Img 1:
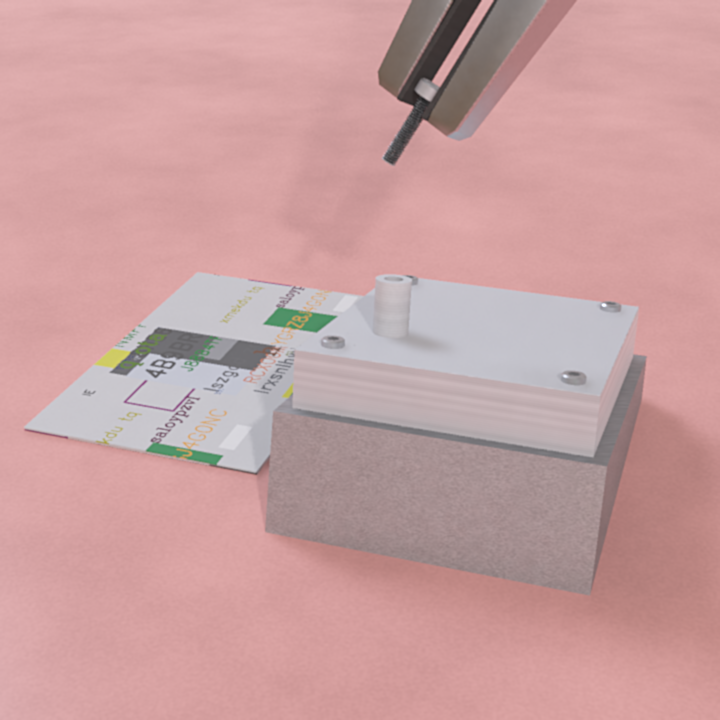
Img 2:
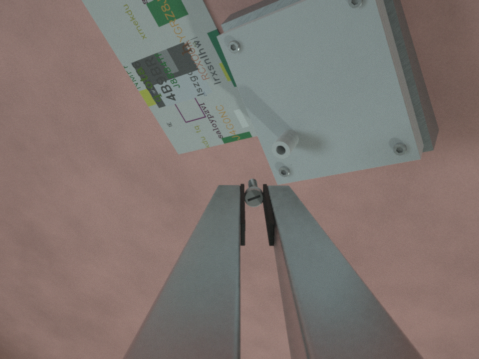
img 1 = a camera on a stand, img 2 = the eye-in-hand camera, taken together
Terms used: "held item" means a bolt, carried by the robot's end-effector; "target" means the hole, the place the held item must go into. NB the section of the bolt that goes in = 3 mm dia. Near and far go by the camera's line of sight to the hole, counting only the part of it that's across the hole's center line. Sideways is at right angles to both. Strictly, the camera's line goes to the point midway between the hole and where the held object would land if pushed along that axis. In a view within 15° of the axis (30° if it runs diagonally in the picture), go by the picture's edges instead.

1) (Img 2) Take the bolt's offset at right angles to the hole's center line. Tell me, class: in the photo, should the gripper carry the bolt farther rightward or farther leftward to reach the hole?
It should carry it farther rightward.
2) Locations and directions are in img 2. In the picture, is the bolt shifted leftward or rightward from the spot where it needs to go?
It's shifted leftward.
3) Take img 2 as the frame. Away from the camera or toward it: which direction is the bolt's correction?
Toward the camera.
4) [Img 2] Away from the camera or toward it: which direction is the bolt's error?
Away from the camera.
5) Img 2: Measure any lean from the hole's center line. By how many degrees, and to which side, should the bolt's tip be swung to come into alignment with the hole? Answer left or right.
11 degrees, right
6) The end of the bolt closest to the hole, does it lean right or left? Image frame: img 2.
It leans left.
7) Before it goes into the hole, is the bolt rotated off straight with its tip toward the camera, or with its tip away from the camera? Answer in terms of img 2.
It's rotated with its tip away from the camera.
